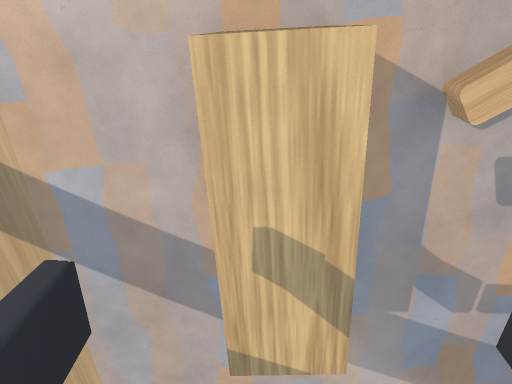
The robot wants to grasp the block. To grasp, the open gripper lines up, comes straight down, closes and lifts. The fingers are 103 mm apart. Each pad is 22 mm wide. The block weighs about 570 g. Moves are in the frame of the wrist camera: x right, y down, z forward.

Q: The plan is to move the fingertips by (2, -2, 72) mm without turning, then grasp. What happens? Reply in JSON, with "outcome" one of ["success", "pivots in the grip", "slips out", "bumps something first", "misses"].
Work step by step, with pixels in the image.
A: Open fingertips: (168, 245) and (398, 253)
Their height above the table: 89 mm
Way in: clear.
The fingers overlap it by 6 mm from their tips.
Width at the pads: 62 mm
Once gripped, the pads press on it about 5° from head-on.
Weight: about 570 g
Center of mass: (280, 195), 7 mm horizontally from the middle of where it's gripped
The pads can hold that.
Answer: {"outcome": "success"}
